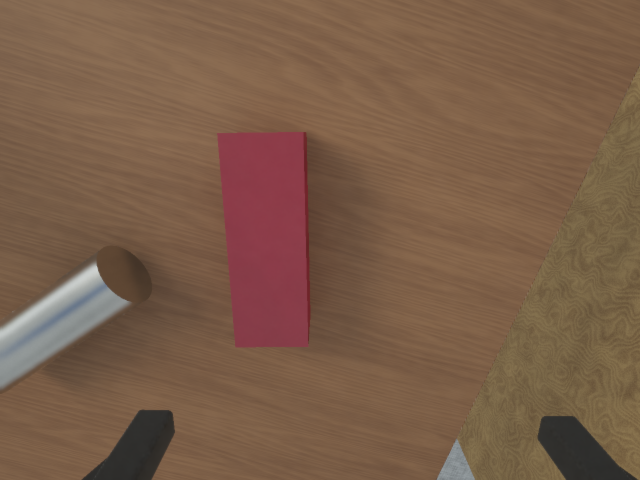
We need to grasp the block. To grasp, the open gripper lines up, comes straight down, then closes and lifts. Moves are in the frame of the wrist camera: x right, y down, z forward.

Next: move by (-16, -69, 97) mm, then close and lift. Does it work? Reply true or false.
true

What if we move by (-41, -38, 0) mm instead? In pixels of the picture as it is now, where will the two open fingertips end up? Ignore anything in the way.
(28, 287) and (391, 291)

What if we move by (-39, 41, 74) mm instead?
(153, 430) and (364, 434)

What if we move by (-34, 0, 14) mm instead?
(84, 400) and (404, 404)

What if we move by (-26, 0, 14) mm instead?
(111, 399) and (429, 404)
